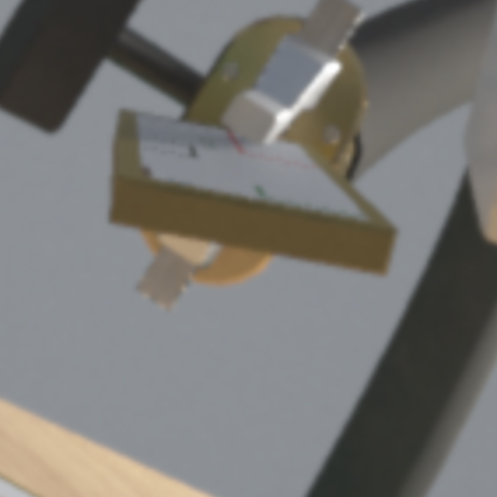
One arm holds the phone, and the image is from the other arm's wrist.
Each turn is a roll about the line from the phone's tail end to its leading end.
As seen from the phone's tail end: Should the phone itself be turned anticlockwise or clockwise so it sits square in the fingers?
anticlockwise
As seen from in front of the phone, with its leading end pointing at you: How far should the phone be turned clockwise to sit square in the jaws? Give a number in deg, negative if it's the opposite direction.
+20
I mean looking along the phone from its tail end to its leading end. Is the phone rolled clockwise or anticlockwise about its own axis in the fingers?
clockwise
